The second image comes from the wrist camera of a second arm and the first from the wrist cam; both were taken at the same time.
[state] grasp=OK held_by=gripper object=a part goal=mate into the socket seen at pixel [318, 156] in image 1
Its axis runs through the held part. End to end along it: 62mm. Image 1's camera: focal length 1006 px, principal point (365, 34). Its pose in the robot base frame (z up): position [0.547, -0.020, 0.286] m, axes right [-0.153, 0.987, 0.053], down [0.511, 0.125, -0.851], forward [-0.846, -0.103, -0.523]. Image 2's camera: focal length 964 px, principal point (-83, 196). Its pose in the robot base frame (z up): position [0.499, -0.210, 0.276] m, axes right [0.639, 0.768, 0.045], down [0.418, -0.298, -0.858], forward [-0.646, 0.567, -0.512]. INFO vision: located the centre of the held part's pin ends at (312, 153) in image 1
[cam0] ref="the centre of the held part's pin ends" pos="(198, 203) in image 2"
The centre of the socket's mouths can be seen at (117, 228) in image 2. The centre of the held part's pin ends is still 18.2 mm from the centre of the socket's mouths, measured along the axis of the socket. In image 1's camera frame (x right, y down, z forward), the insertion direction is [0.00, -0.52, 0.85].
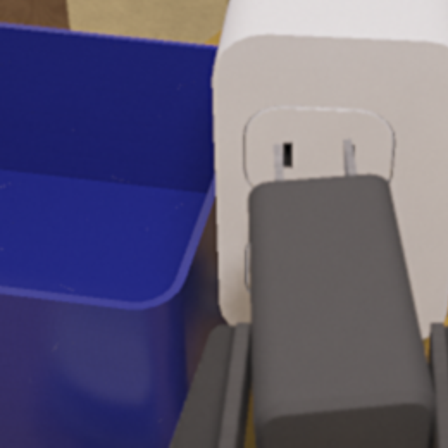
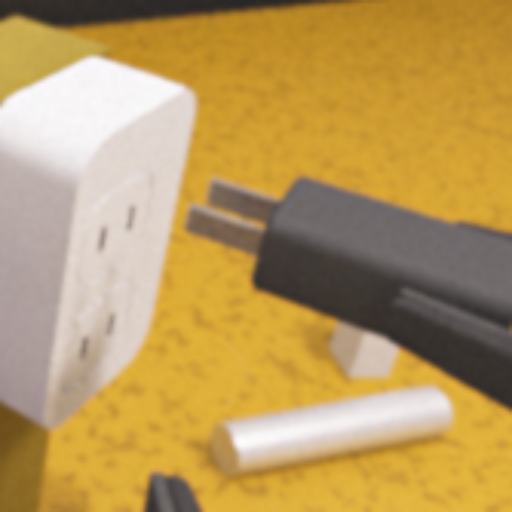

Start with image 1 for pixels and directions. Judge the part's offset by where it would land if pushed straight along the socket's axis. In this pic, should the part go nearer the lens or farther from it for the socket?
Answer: Farther
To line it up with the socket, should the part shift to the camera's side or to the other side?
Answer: the other side
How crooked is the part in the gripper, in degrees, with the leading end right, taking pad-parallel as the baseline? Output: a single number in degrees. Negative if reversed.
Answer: -7
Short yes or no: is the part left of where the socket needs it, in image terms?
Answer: Yes
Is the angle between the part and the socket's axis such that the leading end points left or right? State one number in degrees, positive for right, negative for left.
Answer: -7
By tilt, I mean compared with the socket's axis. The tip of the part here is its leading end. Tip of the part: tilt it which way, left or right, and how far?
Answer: 7° to the right
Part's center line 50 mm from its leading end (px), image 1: (338, 377)
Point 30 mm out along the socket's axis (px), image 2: (235, 281)
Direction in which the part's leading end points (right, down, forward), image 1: [-0.12, -0.53, 0.84]
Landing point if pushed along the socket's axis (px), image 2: (125, 173)
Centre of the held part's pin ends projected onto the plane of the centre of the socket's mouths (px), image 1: (316, 96)
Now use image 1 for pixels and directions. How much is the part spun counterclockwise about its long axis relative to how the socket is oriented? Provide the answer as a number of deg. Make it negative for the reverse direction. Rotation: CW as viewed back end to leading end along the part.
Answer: 3
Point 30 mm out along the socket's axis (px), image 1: (312, 260)
